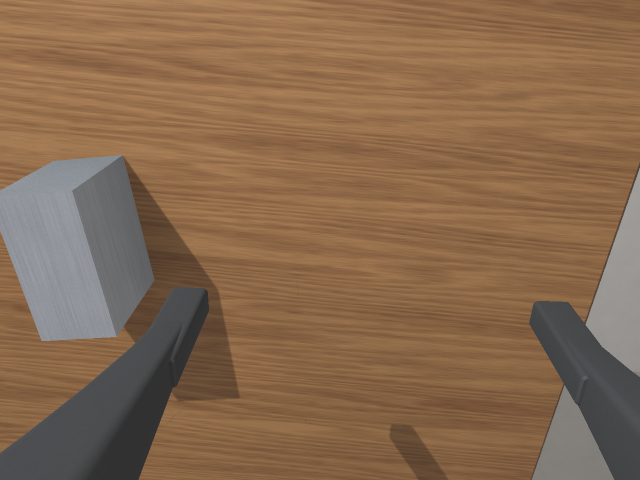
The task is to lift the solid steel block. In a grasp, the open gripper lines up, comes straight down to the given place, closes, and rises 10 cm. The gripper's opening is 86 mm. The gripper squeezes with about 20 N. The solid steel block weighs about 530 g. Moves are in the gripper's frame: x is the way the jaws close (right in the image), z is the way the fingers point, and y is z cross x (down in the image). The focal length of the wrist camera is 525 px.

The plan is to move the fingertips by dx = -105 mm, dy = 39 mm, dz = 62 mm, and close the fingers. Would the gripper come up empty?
No.

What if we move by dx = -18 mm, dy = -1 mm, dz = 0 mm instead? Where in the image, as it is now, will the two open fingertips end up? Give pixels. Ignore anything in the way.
(143, 295) and (464, 307)
